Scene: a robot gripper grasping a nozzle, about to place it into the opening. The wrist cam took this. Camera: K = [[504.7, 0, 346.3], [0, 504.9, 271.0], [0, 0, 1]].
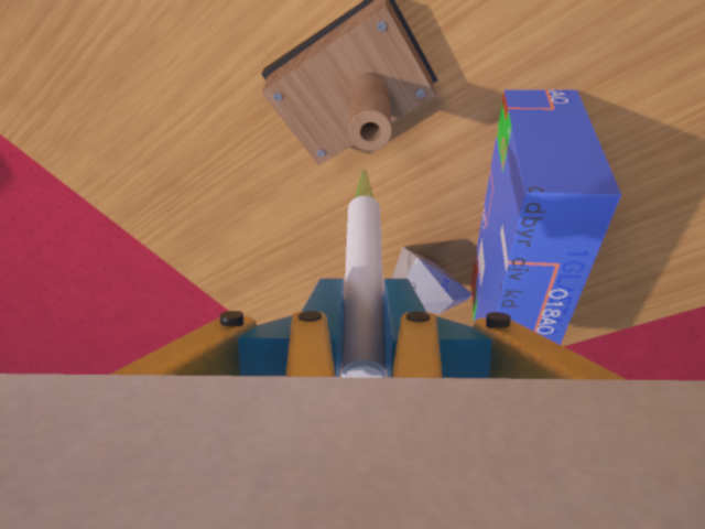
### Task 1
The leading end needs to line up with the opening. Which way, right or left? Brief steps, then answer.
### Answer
Leading end at x=364, y=170, opening at x=370, y=131
Gap along the axis ≈ 28.5 mm
Pushed straight in, it lands at x=364, y=134
Its miss has a component of 5.9 px left
Scale that way ≈ 2.46 px/mm
Offset = 5.9 / 2.46 = 2.4 mm
So: Right
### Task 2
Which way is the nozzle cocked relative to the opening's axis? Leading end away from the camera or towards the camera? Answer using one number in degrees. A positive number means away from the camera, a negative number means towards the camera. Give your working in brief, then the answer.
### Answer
Leading end at x=364, y=170
50 mm back along its center line: x=364, y=260
If it were straight, that would be at x=364, y=260
The difference has a component of 0.0 px towards the camera
At about 2.59 px/mm, that's 0.0 / 2.59 = 0.0 mm
Its rear end leans asin(0.0 / 50) = 0° that way
So: 0
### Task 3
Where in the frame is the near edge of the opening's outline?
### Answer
x=370, y=121
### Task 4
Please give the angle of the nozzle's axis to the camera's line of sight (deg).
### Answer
31 deg
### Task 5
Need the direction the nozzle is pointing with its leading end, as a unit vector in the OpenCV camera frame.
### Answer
[0.03, -0.67, 0.74]
